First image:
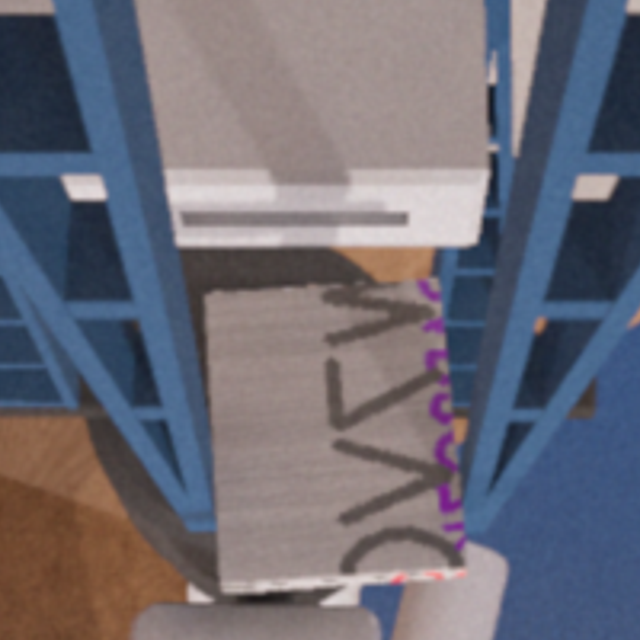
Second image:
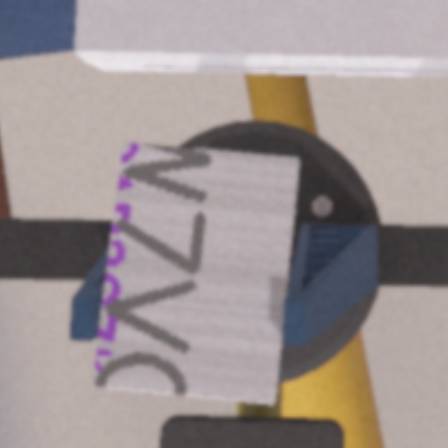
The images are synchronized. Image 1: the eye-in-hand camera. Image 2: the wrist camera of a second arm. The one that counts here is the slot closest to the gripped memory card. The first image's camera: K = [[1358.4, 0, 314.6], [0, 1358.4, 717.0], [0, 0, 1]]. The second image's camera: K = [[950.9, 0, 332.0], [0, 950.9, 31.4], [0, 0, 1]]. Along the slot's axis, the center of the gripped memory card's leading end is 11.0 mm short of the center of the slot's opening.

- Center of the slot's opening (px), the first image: [295, 219]
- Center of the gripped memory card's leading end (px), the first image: [321, 290]
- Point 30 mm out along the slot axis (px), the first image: [291, 475]
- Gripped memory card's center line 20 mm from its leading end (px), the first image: [335, 468]
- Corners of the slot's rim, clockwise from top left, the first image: [179, 211], [409, 211], [408, 227], [182, 227]
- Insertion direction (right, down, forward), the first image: [0.01, -0.97, 0.26]
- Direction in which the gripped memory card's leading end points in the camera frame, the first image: [-0.07, -0.96, 0.26]
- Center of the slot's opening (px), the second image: [234, 67]
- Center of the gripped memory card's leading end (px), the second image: [212, 150]
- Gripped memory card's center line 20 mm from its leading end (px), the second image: [194, 300]
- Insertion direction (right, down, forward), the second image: [0.02, -0.99, 0.15]
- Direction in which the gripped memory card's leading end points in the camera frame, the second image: [0.09, -0.98, 0.16]
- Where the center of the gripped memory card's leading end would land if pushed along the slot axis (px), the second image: [215, 70]
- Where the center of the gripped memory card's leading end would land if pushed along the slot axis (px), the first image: [322, 199]

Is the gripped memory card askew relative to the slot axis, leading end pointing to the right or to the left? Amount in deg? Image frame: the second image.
Right, 4°

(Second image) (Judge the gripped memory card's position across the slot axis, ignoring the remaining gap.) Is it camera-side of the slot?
No.

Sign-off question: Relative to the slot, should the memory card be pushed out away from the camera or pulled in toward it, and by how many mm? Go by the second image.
In toward the camera, 3.9 mm

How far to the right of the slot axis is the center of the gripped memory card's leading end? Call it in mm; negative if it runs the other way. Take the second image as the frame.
-2.6

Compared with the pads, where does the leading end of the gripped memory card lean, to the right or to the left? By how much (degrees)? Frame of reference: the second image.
Right, 4°
